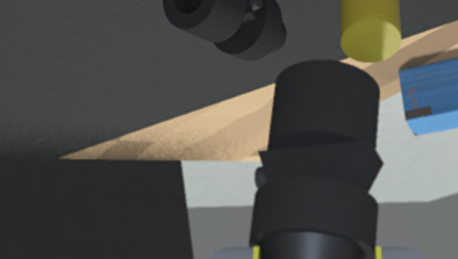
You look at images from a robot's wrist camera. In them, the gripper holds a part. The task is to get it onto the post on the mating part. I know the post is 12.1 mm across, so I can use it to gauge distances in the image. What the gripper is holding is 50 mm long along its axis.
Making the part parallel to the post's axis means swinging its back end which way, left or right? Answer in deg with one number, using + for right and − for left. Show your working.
Leading end at (327, 89)
30 mm back along its center line: (314, 219)
If it were straight, that would be at (328, 210)
The difference has a component of 14.6 px left
At about 5.03 px/mm, that's 14.6 / 5.03 = 2.9 mm
Its back end leans asin(2.9 / 30) = 6° that way, so its leading end points right
Answer: 6

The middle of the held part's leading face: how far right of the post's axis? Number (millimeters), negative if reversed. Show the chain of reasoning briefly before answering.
Leading end at (327, 89), post at (370, 42)
Gap along the axis ≈ 2.0 mm
Pushed straight on, it lands at (327, 82)
Its miss has a component of 44.3 px left
Scale that way ≈ 4.82 px/mm
Offset = 44.3 / 4.82 = 9.2 mm
Answer: -9.2

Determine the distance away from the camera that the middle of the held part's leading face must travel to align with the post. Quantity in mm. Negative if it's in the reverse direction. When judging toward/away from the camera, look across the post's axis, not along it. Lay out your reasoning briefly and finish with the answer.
Leading end at (327, 89), post at (370, 42)
Gap along the axis ≈ 2.0 mm
Pushed straight on, it lands at (327, 82)
Its miss has a component of 38.4 px farther from the camera
Scale that way ≈ 3.32 px/mm
Offset = 38.4 / 3.32 = 11.6 mm
Answer: -11.6

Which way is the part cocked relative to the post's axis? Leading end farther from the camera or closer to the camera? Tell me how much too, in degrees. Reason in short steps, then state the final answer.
If it were straight, the part would be seen about 50° from end-on
It's seen about 58° from end-on
Its back end leans 58 - 50 = 8° farther from the camera, so its leading end points closer to the camera
Answer: closer, 8°
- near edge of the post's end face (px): (371, 19)
